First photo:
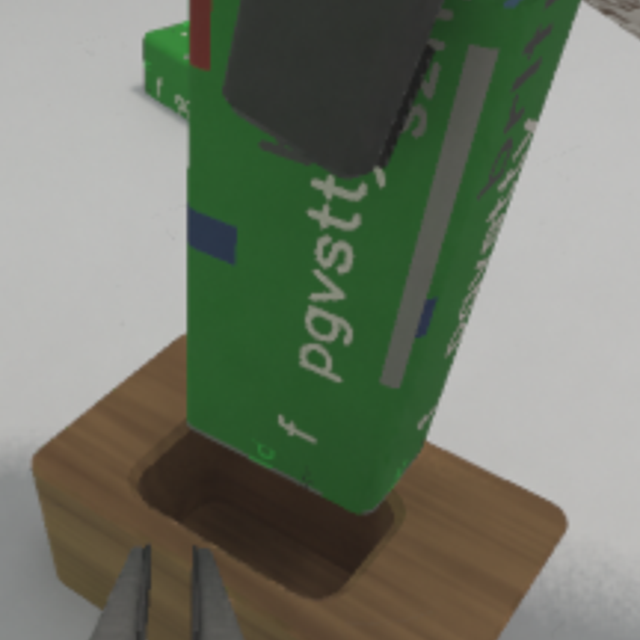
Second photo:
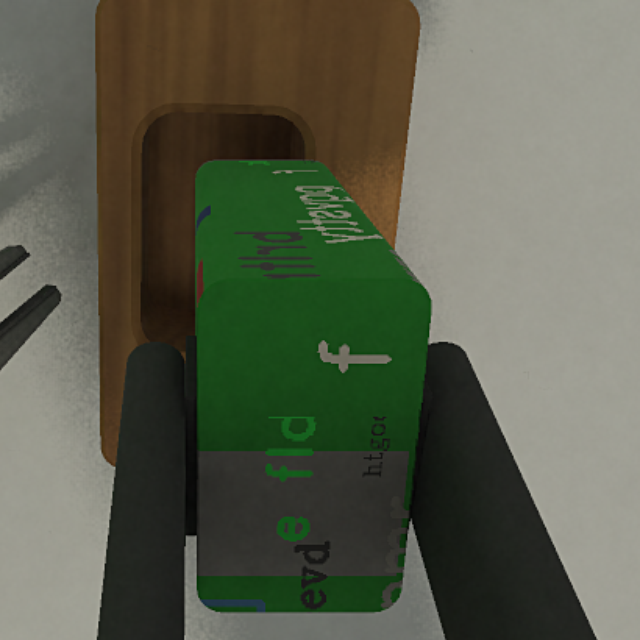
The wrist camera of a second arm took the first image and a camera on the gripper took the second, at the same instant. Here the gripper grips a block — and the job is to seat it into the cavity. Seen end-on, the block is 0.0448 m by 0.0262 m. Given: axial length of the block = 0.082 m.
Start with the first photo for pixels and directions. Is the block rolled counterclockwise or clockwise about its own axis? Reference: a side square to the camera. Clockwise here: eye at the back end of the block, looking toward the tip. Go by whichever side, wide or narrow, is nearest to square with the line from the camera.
Clockwise

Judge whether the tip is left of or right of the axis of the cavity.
Right

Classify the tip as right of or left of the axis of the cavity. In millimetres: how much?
6.2 mm right

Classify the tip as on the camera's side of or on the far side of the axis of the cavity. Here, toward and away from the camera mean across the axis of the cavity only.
Far side

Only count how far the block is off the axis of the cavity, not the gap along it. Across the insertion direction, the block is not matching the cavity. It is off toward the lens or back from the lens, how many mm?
Back from the lens, 5.7 mm.

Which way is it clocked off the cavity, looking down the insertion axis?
Counterclockwise

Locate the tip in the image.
[302, 433]

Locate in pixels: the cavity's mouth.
[264, 493]

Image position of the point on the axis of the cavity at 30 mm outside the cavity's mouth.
[278, 385]

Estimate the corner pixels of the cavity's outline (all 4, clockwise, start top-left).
[123, 483], [215, 401], [408, 502], [325, 605]

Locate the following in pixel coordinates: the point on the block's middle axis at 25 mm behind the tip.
[320, 331]

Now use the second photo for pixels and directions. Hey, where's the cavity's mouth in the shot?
[220, 241]

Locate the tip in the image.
[260, 272]

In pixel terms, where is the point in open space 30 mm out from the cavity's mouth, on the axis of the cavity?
[223, 281]

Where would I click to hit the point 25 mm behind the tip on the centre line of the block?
[269, 311]

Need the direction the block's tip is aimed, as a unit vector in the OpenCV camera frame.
[0.00, -0.39, 0.92]

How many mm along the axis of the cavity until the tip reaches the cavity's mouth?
13.5 mm

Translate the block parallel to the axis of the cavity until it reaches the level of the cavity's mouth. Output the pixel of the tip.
[256, 255]

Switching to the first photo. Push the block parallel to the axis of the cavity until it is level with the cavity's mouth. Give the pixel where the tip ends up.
[295, 478]

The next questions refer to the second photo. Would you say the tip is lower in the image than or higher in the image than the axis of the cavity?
Lower
